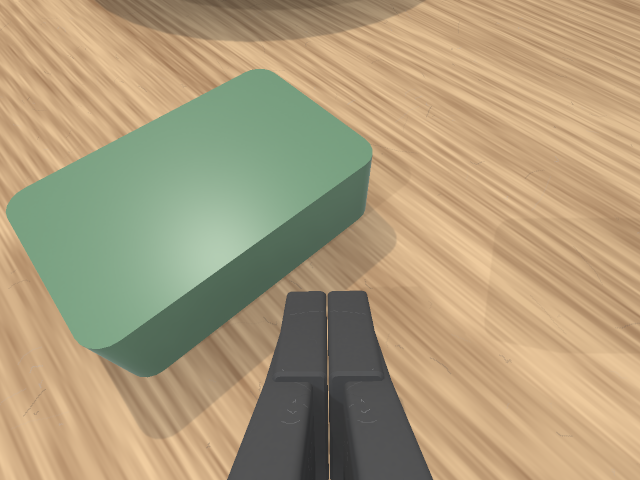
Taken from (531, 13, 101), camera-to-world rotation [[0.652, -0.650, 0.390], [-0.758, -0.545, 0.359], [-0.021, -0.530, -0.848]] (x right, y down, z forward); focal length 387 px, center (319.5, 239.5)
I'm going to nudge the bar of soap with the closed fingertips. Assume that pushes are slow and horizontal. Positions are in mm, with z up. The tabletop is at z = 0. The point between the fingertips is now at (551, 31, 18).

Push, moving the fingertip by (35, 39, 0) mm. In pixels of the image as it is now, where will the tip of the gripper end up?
(302, 162)

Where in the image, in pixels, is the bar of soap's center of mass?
(209, 204)

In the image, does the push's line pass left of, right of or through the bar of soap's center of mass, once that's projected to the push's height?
Right of it

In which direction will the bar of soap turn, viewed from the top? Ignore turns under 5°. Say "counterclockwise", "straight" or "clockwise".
counterclockwise
